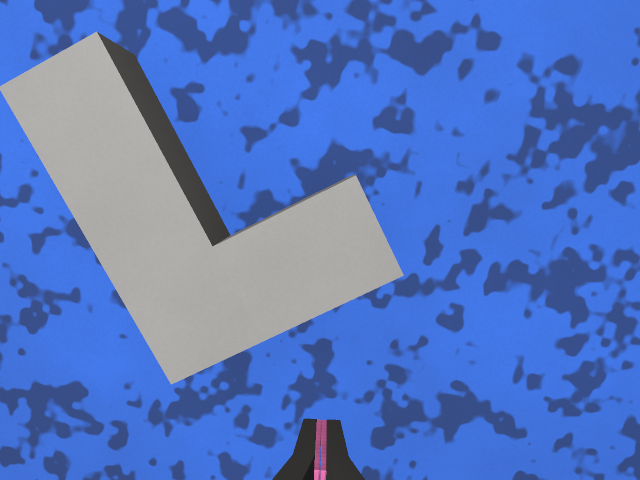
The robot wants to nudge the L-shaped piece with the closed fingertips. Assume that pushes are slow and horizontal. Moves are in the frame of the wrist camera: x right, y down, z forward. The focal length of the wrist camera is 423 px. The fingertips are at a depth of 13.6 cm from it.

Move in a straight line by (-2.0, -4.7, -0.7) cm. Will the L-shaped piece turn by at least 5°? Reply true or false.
false
